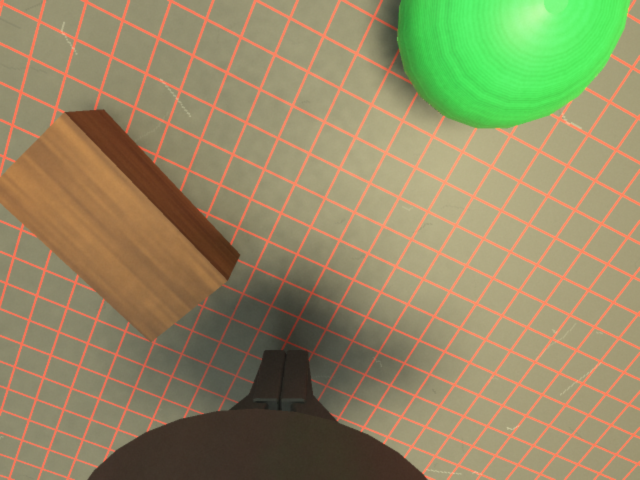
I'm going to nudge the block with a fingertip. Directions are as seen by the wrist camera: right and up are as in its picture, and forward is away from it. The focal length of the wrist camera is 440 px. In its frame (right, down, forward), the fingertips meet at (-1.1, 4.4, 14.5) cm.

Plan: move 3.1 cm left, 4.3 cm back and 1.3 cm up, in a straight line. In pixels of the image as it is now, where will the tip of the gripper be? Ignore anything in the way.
(138, 376)

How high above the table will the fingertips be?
4.3 cm

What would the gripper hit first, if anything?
Nothing

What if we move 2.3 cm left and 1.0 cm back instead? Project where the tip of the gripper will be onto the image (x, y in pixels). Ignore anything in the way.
(210, 384)
